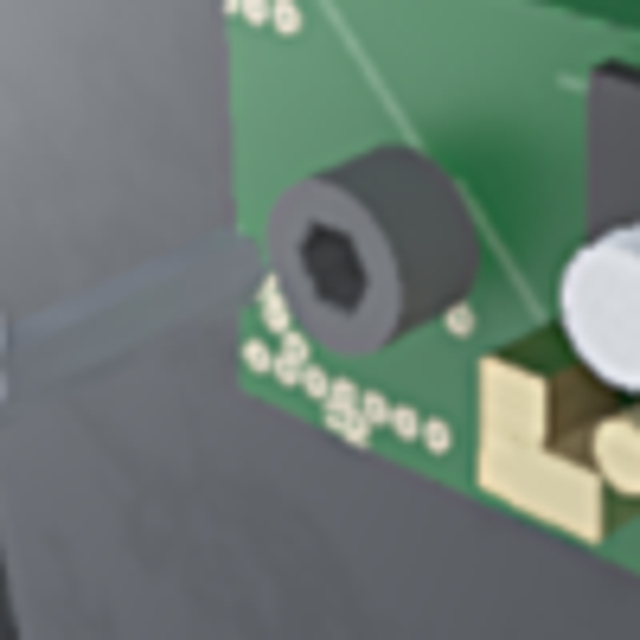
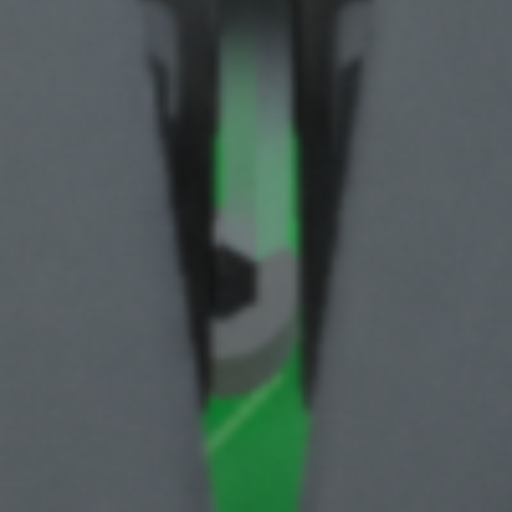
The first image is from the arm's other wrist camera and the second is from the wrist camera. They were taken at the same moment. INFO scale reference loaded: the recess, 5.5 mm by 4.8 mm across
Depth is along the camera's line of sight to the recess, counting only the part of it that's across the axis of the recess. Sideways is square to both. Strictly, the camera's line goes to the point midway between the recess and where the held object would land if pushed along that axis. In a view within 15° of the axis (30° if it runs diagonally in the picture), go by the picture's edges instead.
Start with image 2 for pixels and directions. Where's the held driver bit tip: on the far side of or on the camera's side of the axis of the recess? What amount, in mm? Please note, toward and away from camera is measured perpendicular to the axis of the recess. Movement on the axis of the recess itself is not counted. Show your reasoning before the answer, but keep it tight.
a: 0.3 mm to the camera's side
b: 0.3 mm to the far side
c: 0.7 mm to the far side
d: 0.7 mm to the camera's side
Image 2: leading end at (256,228), recess at (221,280)
Image 1: leading end at (243,263), recess at (331,268)
Let g be the gap along the axis, d the offset away from image 2's camera, and s the offset to the right in image 2
s ≈ 2.4 mm
In image 2 it looks 3.1 mm out along the axis: 0.41 g + 0.91 d - 0.01 s = 3.1
In image 1 it looks 4.2 mm out along the axis: 0.77 g + 0.53 d - 0.36 s = 4.2
Solving: g = 6.1 mm, d = 0.7 mm
So: c
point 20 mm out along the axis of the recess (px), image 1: (62,397)
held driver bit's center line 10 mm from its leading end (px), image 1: (108,327)
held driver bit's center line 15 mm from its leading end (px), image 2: (256,121)
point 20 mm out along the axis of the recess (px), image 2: (218,137)
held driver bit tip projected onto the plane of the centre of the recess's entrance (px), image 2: (256,269)
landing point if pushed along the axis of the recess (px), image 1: (321,226)

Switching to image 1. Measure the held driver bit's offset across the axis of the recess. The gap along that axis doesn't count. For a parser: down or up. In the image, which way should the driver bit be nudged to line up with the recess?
down
